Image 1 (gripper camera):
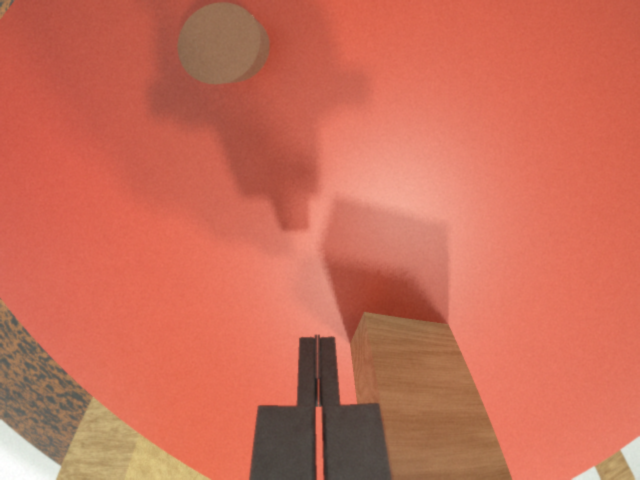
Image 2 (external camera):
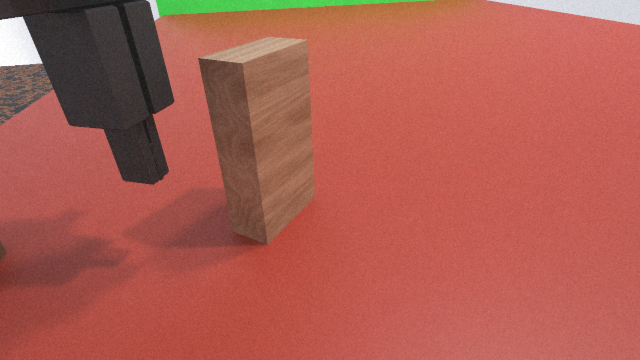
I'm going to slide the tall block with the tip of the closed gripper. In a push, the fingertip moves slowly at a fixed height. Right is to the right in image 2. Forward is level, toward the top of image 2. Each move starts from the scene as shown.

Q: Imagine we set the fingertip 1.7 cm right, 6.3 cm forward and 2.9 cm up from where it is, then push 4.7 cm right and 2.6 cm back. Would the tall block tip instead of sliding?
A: Yes

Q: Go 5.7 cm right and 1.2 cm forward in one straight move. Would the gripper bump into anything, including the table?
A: Yes
